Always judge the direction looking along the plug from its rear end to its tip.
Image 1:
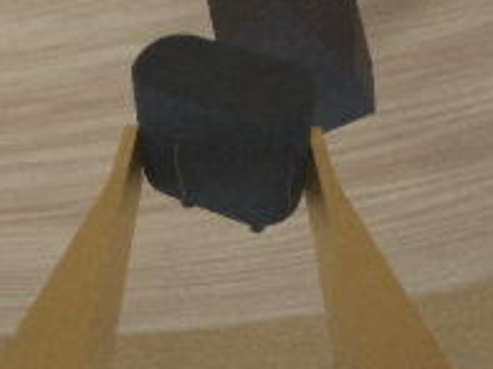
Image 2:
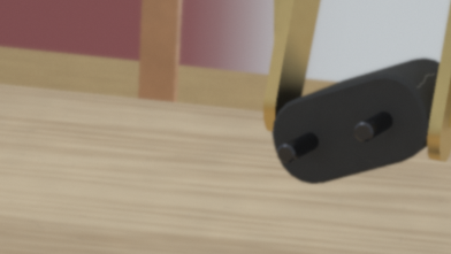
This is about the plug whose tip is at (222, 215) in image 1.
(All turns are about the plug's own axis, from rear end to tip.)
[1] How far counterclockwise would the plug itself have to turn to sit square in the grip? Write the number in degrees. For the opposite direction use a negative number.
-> 24

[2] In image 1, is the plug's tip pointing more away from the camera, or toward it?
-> away
